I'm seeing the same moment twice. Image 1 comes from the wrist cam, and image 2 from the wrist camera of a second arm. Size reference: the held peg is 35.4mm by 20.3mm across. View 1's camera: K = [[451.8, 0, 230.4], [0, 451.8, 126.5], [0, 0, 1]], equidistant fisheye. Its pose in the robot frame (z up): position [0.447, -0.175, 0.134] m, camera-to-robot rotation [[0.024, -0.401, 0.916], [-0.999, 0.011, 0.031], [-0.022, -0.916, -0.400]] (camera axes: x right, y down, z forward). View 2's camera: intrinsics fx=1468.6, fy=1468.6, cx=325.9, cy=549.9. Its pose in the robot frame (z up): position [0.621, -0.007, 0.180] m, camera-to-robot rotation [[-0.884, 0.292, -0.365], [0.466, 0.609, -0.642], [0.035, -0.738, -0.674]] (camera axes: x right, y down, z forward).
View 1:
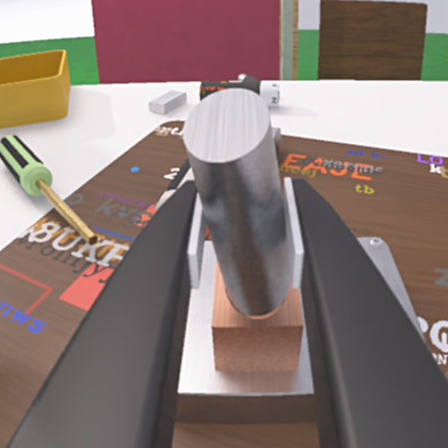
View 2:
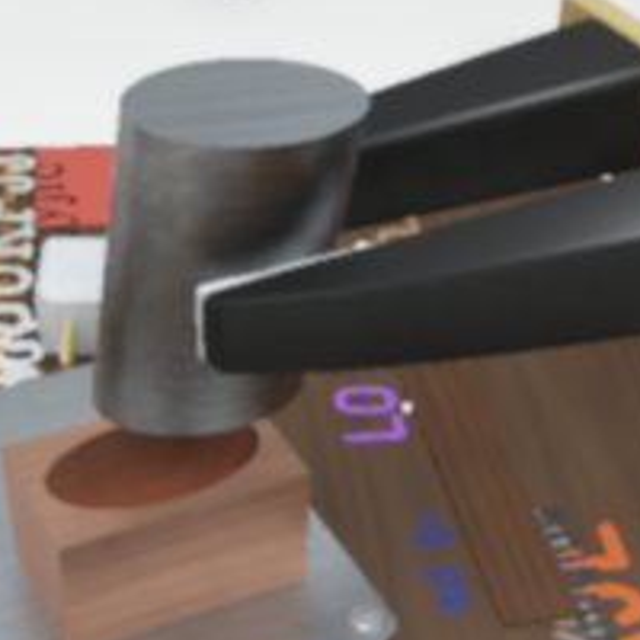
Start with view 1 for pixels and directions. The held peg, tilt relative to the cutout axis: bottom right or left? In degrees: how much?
9 degrees right

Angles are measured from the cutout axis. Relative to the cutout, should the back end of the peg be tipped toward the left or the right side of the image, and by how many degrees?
Toward the right side, 9 degrees

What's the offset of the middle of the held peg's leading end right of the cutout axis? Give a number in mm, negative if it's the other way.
0.4

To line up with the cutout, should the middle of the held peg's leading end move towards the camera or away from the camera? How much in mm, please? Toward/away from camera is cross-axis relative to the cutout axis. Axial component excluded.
8.4 mm away

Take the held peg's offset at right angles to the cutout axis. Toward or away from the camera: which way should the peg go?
Away from the camera

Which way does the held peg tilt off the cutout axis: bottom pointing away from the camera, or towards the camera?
Away

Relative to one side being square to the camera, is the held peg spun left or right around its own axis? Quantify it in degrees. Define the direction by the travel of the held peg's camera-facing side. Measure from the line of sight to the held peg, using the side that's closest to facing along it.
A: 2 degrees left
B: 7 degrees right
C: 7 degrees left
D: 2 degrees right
C
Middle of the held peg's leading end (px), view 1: (257, 269)
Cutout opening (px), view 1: (256, 278)
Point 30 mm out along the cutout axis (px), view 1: (257, 202)
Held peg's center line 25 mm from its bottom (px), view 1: (244, 204)
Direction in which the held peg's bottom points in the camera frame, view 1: [0.18, 0.86, 0.47]
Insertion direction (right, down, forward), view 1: [0.02, 0.92, 0.40]
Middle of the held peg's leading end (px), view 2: (200, 386)
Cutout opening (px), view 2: (154, 459)
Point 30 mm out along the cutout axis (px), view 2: (145, 298)
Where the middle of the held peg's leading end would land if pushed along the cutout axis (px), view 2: (202, 445)
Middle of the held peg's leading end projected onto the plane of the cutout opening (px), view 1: (257, 296)
